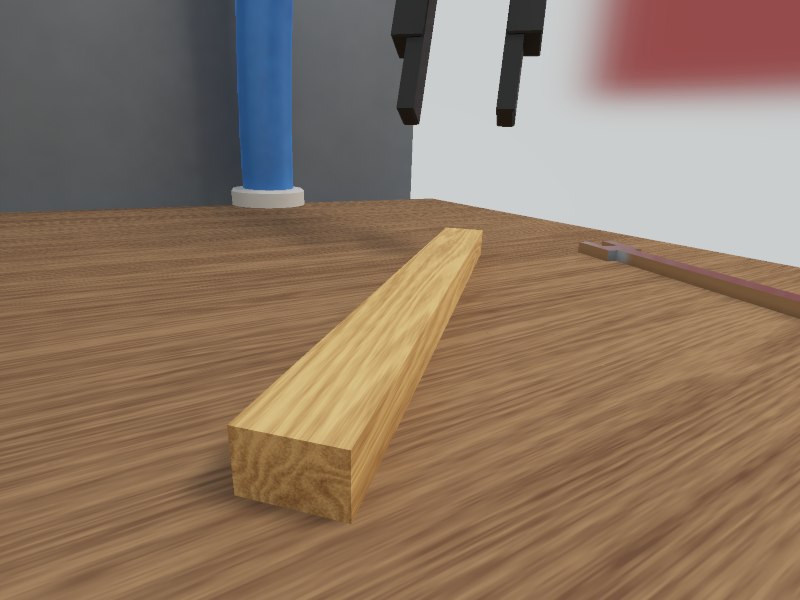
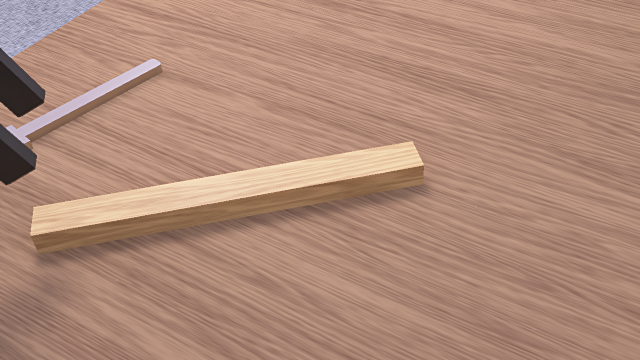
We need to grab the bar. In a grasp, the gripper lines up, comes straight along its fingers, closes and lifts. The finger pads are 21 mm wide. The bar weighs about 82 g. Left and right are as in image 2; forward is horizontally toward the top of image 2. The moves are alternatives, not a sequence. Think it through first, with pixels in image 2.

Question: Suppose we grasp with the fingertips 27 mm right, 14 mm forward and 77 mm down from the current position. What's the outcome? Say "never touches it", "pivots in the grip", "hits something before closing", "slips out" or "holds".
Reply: Open fingertips: (109, 184) and (108, 237)
Their height above the table: 17 mm
Way in: clear.
The fingers overlap it by 6 mm from their tips.
Width at the pads: 27 mm
Once gripped, the pads press on it head-on.
Weight: about 82 g
Center of mass: (232, 195)
The pads can hold that.
Answer: holds

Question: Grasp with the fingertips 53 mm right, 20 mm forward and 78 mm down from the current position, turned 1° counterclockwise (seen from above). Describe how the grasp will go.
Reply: Open fingertips: (147, 178) and (150, 230)
Their height above the table: 15 mm
Way in: clear.
The fingers overlap it by 8 mm from their tips.
Width at the pads: 27 mm
Once gripped, the pads press on it head-on.
Weight: about 82 g
Center of mass: (232, 195)
The pads can hold that.
Answer: It's held firmly, and lifts cleanly.
